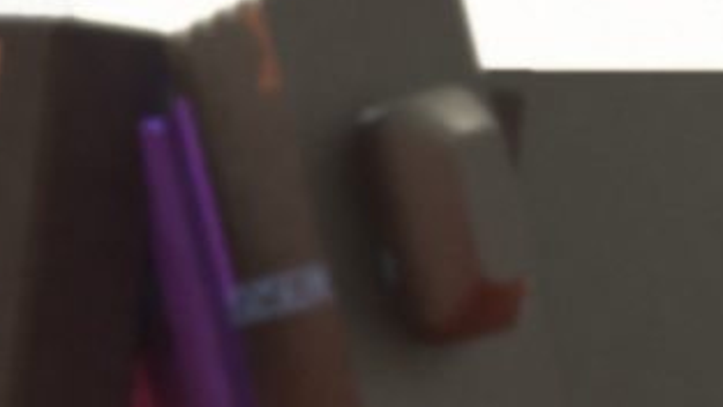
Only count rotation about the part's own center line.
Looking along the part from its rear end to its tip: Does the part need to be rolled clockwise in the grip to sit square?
no
